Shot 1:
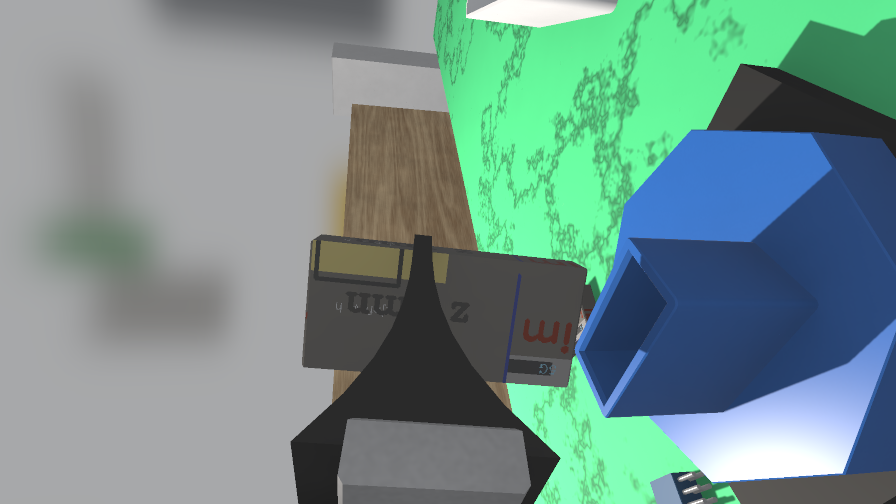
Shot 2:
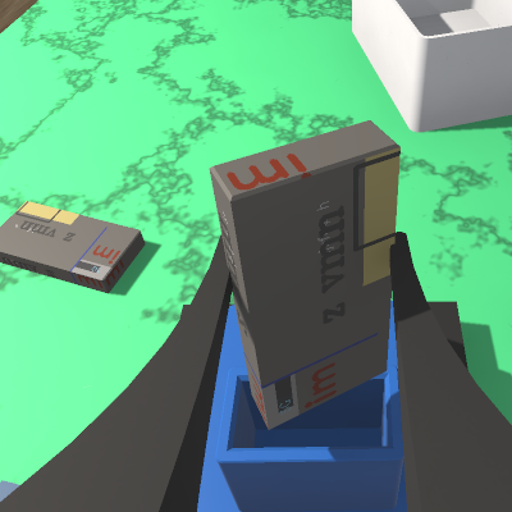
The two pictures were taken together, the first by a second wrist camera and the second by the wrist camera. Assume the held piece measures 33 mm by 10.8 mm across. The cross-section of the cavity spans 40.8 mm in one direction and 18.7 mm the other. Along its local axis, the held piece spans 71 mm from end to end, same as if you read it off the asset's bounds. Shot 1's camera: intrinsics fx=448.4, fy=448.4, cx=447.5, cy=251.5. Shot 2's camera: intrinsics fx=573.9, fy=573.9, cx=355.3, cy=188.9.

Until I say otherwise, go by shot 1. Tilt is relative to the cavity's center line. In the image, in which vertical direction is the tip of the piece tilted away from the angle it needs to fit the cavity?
Down
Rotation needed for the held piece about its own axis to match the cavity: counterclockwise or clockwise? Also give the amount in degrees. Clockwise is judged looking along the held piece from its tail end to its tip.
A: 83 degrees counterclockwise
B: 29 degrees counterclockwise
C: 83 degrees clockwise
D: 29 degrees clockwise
D
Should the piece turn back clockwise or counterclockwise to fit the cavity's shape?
clockwise
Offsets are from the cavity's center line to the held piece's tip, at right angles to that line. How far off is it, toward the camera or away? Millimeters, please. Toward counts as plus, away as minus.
+2.1 mm
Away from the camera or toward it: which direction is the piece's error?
Toward the camera.
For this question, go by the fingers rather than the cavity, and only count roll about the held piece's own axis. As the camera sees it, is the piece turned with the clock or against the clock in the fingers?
against
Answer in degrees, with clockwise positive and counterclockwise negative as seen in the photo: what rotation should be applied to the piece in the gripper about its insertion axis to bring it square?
+29°
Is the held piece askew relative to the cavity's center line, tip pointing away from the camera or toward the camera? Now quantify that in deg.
toward, 4 degrees
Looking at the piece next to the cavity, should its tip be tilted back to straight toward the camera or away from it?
Its tip should be tilted back away from the camera.
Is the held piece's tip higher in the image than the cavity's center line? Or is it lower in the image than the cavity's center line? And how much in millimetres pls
higher, 2.2 mm
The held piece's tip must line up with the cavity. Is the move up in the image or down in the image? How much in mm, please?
down, 2.2 mm
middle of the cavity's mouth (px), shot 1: (615, 330)
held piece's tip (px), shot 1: (571, 323)
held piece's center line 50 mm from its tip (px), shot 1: (390, 306)
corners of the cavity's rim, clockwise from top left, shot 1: (628, 254), (662, 303), (603, 401), (581, 351)
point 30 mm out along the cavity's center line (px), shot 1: (515, 331)
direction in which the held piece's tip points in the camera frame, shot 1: [0.99, 0.10, 0.10]
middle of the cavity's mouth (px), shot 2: (311, 410)
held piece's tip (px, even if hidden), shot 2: (320, 383)
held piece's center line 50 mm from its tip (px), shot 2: (312, 239)
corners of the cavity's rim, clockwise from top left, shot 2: (241, 378), (384, 377), (388, 443), (231, 446)
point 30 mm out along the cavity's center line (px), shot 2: (305, 353)
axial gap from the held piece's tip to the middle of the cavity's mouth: 14.6 mm
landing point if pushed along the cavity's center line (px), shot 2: (322, 409)
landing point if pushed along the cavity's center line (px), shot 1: (619, 322)
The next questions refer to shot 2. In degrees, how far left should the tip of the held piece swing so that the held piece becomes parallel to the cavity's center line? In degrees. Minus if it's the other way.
-1
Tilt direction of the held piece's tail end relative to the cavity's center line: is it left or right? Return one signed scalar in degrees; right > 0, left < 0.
+1
